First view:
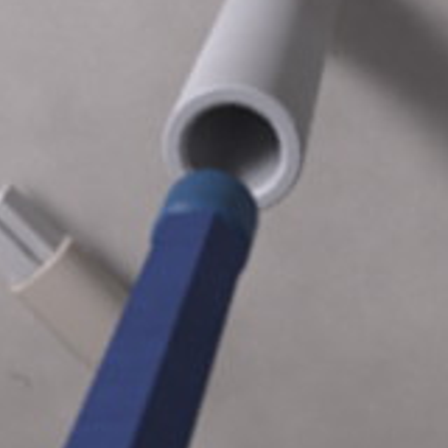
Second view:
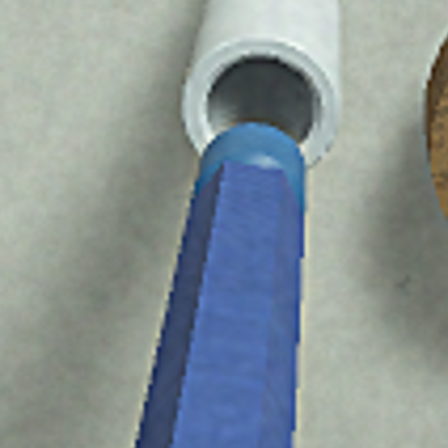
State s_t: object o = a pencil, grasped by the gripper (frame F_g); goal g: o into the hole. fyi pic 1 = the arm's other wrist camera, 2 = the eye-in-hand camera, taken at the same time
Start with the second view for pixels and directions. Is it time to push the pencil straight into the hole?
Yes. It's lined up and straight, so push it straight in.
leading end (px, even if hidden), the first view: (213, 209)
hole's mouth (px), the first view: (232, 151)
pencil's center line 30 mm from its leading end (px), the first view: (157, 363)
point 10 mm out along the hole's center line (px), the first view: (220, 188)
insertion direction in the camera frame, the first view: [0.19, -0.39, 0.90]
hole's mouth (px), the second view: (260, 112)
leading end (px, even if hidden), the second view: (253, 170)
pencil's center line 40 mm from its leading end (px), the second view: (222, 394)
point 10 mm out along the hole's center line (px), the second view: (255, 148)
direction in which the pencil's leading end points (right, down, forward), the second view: [0.01, -0.29, 0.96]
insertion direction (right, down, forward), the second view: [0.01, -0.30, 0.95]
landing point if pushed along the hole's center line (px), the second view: (260, 112)
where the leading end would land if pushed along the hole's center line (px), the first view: (232, 152)
